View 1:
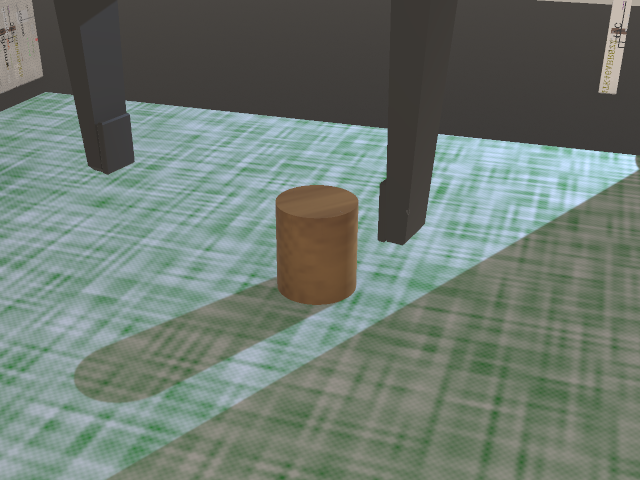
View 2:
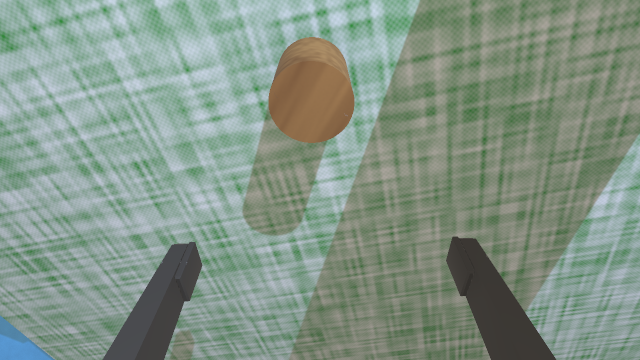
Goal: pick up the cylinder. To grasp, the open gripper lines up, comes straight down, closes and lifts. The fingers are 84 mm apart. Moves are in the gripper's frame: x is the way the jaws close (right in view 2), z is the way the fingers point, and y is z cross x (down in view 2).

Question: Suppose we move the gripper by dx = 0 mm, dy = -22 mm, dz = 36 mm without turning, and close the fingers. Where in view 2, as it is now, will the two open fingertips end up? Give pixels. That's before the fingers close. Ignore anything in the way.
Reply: (213, 144) and (430, 139)

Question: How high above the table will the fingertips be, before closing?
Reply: 13 mm

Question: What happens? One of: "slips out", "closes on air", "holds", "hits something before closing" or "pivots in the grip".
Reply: closes on air

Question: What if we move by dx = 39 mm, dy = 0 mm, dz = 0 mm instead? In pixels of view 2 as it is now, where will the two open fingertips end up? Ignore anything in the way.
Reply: (316, 250) and (566, 246)
